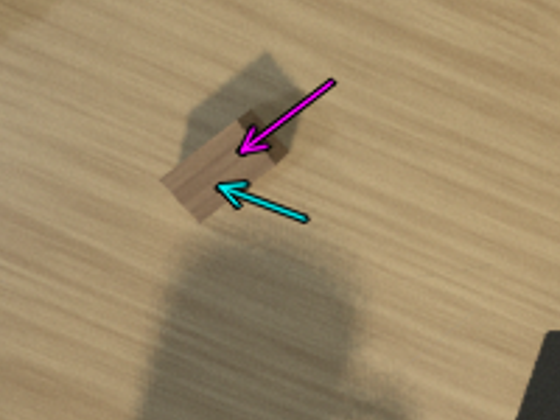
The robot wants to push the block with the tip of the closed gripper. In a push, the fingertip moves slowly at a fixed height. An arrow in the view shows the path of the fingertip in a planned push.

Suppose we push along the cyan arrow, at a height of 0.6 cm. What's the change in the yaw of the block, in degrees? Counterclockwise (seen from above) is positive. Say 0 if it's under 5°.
-37
